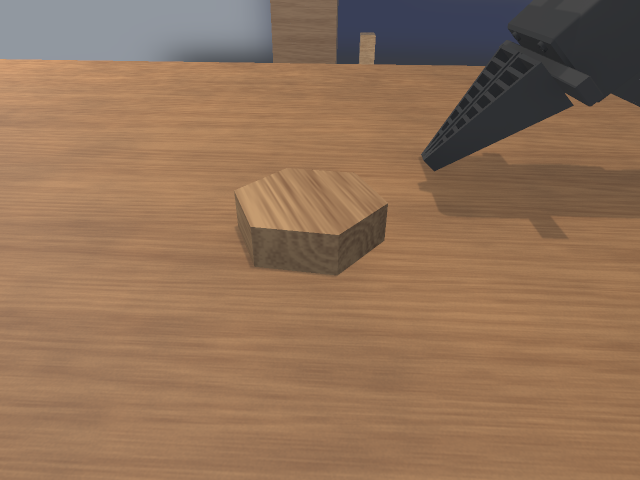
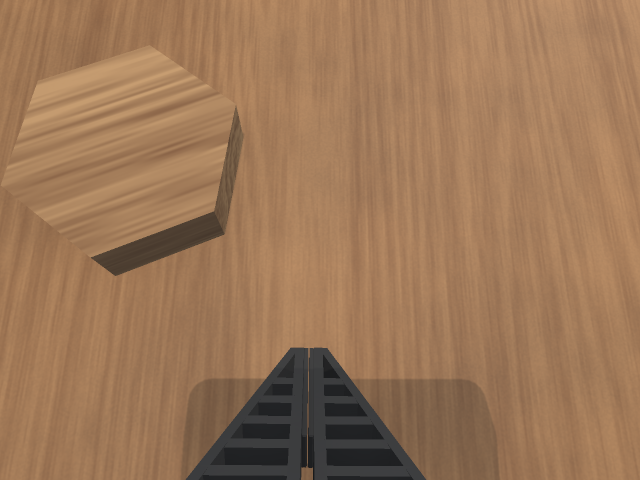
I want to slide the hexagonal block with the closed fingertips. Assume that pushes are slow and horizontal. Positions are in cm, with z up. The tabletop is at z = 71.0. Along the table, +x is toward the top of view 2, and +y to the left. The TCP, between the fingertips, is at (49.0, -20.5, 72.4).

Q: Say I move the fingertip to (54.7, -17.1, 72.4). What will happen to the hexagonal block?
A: It slides, and turns counterclockwise by about 15° (seen from above).

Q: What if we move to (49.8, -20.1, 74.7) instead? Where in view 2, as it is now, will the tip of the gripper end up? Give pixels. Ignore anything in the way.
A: (287, 312)
